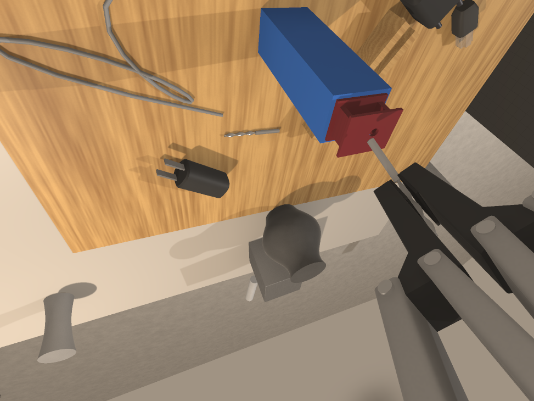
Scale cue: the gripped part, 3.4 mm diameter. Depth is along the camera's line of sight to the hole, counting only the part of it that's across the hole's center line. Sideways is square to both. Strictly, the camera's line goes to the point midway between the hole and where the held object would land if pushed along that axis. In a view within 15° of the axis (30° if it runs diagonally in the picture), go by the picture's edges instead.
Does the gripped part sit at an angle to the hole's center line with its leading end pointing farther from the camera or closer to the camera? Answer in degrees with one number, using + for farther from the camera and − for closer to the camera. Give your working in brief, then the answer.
If it were straight, the gripped part would be seen about 56° from end-on
It's seen about 74° from end-on
Its back end leans 74 - 56 = 18° farther from the camera, so its leading end points closer to the camera
=> -18
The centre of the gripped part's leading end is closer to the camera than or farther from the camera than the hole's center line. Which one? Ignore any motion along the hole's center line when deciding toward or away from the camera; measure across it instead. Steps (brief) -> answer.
Leading end at [370, 140], hole at [374, 132]
Gap along the axis ≈ 6.7 mm
Pushed straight in, it lands at [362, 130]
Its miss has a component of 8.8 px closer to the camera
Scale that way ≈ 1.22 px/mm
Offset = 8.8 / 1.22 = 7.2 mm
=> Closer
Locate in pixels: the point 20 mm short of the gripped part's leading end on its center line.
[394, 176]
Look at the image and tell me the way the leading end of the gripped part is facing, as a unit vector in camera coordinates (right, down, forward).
[-0.47, -0.84, 0.27]
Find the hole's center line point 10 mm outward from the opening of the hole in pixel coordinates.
[385, 146]
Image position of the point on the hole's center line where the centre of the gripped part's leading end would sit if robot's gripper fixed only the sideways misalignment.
[381, 141]
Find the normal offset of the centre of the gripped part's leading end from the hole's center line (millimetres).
8.1
